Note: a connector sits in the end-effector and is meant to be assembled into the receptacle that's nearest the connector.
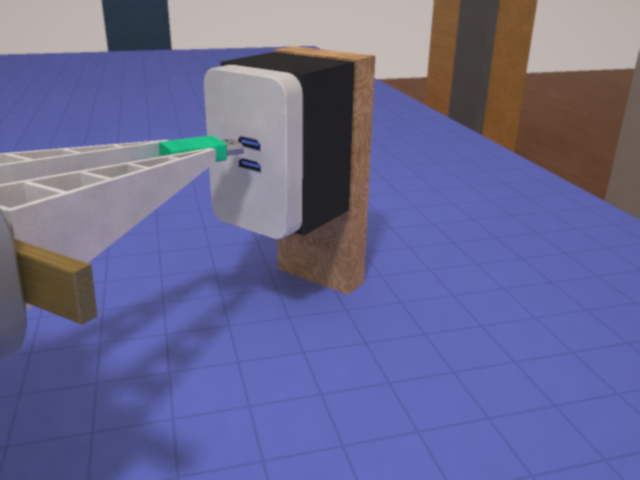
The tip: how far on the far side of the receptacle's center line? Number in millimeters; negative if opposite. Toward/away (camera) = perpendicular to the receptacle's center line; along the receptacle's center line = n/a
-0.4
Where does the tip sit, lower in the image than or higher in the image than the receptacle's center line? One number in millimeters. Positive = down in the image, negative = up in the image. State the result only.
-0.7
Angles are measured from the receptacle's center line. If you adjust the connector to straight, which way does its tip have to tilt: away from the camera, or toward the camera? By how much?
Away from the camera, 19.5 degrees
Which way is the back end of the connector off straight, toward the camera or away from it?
Away from the camera, by 19.5°.
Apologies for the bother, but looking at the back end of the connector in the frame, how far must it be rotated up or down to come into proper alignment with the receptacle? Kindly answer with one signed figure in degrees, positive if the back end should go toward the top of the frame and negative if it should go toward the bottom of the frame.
-10.2°
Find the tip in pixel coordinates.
(237, 145)
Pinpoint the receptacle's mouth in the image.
(248, 143)
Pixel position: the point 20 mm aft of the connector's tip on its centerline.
(198, 150)
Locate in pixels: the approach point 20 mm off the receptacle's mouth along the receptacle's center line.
(220, 152)
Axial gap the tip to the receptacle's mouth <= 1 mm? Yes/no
No
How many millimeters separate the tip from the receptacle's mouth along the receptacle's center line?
8.3 mm
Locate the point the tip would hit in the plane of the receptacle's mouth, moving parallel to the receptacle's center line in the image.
(248, 141)
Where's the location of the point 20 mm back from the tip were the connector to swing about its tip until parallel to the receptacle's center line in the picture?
(207, 155)
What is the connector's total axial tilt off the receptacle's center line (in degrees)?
21.9
